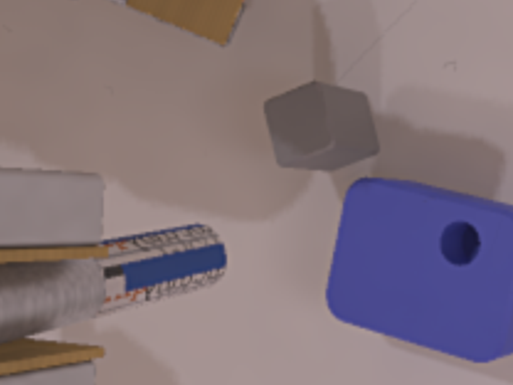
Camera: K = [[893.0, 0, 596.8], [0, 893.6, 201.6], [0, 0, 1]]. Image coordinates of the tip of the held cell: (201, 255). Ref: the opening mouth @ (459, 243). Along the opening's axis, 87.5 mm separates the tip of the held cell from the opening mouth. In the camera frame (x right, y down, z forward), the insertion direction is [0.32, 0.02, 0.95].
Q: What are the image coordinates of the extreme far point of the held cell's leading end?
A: (177, 256)
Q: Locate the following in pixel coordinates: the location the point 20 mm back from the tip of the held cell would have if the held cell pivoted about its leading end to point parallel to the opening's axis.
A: (96, 260)
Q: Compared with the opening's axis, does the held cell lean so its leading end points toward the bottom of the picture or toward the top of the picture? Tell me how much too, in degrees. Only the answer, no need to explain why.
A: 7.4° up
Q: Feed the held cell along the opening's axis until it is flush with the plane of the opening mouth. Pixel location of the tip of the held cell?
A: (455, 243)
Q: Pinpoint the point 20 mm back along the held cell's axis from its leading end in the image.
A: (97, 279)
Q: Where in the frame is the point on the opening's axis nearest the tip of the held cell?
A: (208, 255)
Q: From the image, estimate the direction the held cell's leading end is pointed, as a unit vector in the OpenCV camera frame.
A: [0.32, -0.11, 0.94]
